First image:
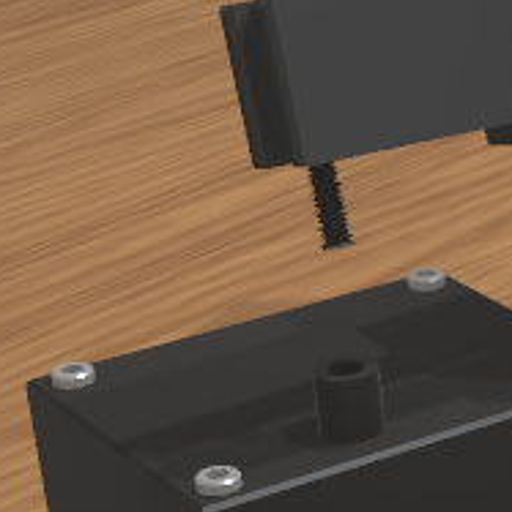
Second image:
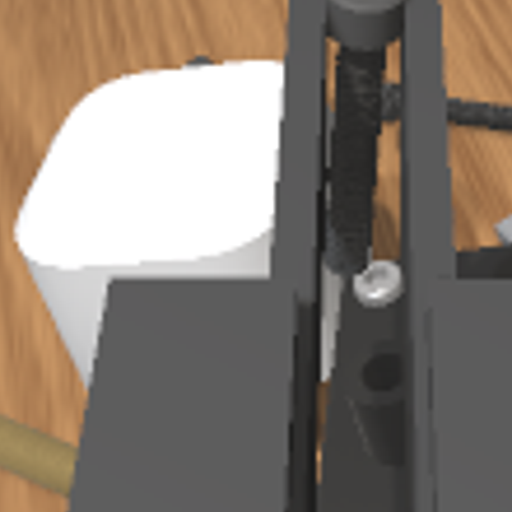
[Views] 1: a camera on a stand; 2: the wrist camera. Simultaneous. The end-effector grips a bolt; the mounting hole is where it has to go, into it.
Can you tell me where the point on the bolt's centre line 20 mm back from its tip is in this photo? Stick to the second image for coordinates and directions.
(356, 119)
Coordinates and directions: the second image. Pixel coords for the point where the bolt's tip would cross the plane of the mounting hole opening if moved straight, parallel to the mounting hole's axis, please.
(388, 380)
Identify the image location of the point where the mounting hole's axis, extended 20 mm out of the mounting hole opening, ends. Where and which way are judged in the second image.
(338, 240)
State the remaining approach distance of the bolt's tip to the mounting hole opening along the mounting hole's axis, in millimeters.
18.3 mm
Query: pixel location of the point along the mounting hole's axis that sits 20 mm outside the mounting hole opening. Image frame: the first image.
(330, 238)
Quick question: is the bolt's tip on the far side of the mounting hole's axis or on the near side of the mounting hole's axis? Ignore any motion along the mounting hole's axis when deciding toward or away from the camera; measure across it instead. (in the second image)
near side
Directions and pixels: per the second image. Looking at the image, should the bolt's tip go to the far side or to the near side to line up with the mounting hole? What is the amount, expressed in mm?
1.5 mm to the far side
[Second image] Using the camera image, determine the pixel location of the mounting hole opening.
(384, 372)
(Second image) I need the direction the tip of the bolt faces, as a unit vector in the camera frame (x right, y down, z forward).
[-0.06, 0.84, 0.55]
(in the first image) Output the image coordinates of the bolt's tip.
(338, 247)
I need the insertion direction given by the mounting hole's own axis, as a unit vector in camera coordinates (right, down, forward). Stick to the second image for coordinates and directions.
[0.25, 0.84, 0.48]
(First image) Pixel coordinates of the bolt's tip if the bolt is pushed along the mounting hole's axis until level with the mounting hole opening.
(351, 364)
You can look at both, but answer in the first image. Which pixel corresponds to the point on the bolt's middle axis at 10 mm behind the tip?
(323, 177)
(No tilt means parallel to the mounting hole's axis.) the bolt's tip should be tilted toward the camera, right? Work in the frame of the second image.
yes
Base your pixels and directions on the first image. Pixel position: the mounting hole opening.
(345, 368)
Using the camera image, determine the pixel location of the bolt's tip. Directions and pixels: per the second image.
(346, 261)
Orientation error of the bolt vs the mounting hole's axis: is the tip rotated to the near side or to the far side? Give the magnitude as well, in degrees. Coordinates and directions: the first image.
17° to the near side
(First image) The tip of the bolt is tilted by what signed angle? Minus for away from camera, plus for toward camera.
+17°
